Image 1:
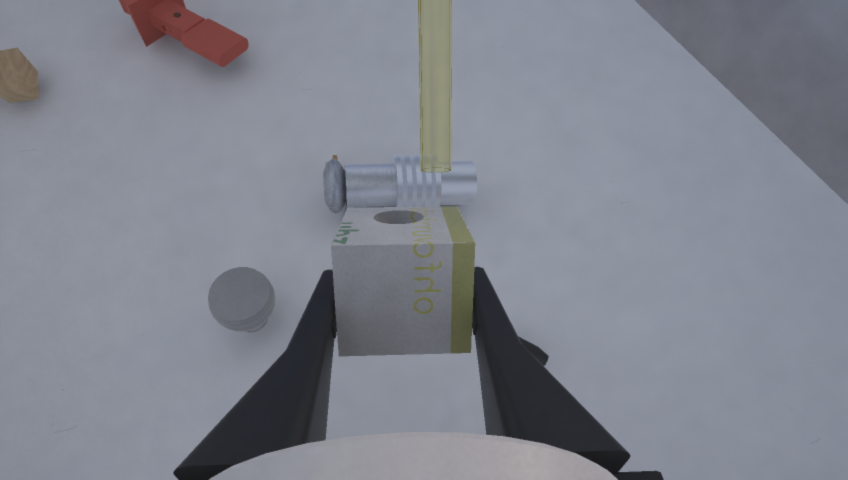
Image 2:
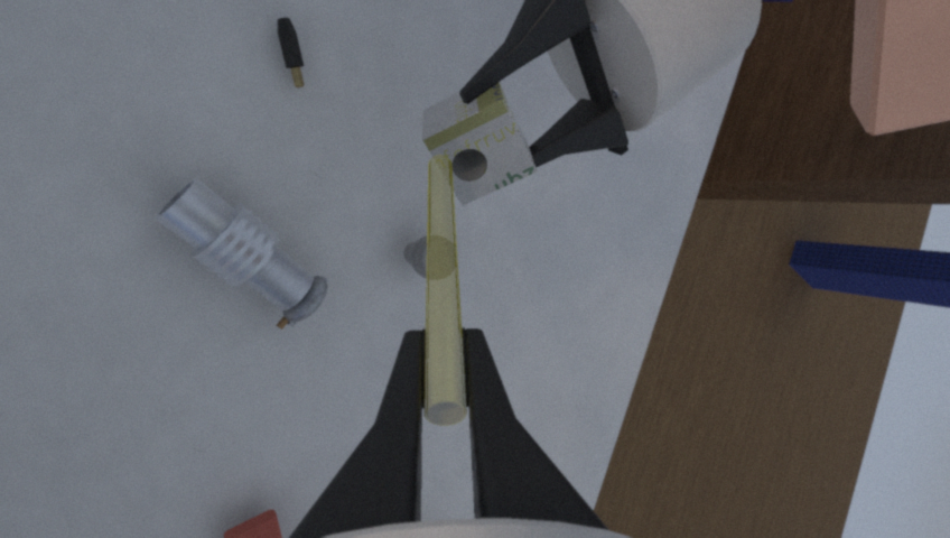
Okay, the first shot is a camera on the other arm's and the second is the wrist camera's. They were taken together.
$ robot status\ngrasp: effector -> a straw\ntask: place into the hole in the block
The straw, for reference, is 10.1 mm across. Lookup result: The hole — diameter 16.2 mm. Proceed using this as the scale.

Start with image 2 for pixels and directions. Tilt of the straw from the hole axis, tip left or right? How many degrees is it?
0°

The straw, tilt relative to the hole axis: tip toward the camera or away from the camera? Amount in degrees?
Toward, 1°

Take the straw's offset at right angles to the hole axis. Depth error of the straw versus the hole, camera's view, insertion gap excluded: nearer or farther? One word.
nearer
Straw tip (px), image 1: (435, 170)
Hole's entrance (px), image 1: (398, 216)
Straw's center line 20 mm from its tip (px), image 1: (435, 106)
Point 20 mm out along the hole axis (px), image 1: (397, 153)
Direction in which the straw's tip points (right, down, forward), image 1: [0.01, 0.95, 0.31]
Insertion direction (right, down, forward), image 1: [0.00, 0.95, 0.32]
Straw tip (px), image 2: (440, 165)
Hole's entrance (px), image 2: (469, 165)
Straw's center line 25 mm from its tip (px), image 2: (440, 196)
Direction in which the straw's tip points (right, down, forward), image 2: [-0.06, -0.64, 0.77]
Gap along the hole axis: 13.4 mm
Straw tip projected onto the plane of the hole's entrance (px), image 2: (439, 151)
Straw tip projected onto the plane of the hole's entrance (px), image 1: (435, 209)
